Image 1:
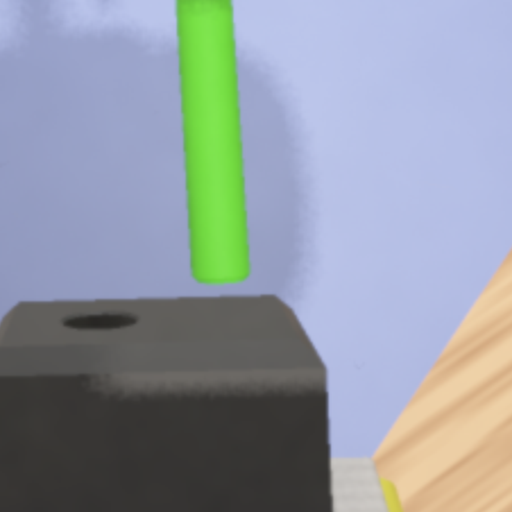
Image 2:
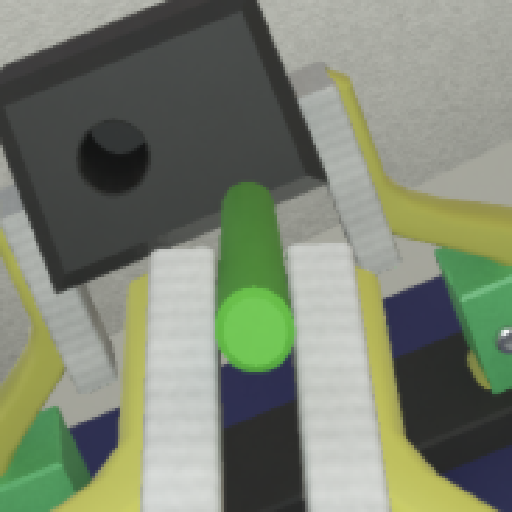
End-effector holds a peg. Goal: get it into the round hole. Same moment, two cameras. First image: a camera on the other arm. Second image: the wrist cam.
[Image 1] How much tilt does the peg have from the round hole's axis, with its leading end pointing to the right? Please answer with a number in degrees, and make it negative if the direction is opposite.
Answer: 1
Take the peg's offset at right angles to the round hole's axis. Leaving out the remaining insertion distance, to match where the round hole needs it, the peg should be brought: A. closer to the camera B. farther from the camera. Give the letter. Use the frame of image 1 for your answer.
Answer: B
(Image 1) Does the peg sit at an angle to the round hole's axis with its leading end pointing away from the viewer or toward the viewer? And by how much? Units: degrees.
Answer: 5° toward
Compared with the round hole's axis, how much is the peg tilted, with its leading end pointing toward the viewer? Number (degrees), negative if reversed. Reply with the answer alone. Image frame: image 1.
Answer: 5
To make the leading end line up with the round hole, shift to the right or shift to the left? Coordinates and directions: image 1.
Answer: left
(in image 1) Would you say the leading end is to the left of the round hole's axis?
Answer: no
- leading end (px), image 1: [221, 280]
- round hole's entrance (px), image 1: [100, 320]
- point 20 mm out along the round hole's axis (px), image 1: [94, 137]
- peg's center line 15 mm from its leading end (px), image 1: [212, 132]
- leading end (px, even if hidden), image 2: [248, 208]
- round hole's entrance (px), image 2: [113, 158]
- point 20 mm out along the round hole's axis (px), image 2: [106, 197]
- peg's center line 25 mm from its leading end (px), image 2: [250, 252]
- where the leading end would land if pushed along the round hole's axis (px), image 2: [245, 196]
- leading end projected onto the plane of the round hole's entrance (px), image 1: [223, 339]
